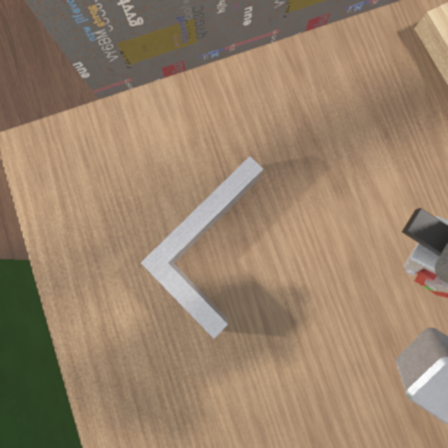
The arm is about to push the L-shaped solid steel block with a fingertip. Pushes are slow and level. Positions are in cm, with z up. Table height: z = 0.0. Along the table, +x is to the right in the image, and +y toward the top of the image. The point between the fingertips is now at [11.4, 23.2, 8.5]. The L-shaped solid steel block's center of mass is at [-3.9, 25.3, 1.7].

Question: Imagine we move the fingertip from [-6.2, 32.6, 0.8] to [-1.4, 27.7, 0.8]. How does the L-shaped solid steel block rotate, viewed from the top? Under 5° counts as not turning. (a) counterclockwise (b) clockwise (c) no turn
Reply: b
